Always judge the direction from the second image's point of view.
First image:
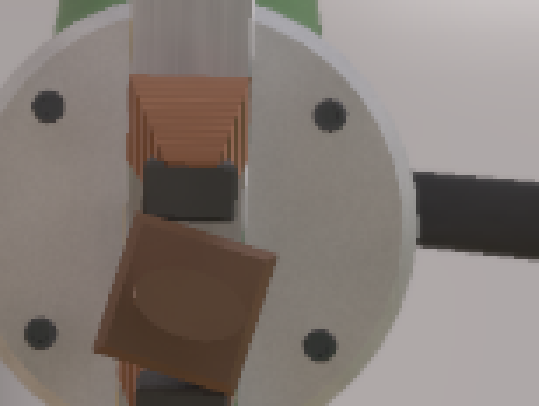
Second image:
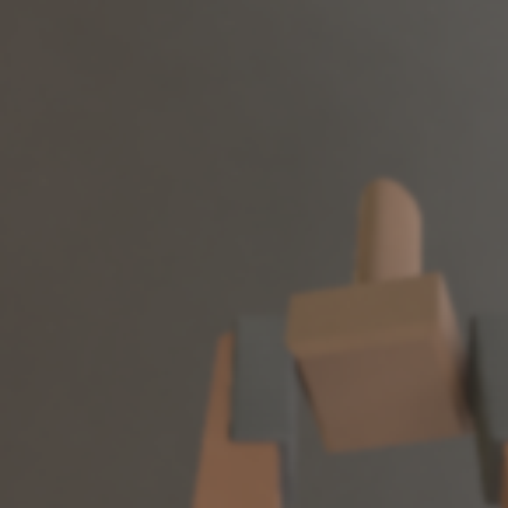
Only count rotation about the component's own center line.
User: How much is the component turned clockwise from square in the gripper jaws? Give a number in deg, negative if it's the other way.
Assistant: -15
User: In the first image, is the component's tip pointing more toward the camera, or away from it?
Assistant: toward
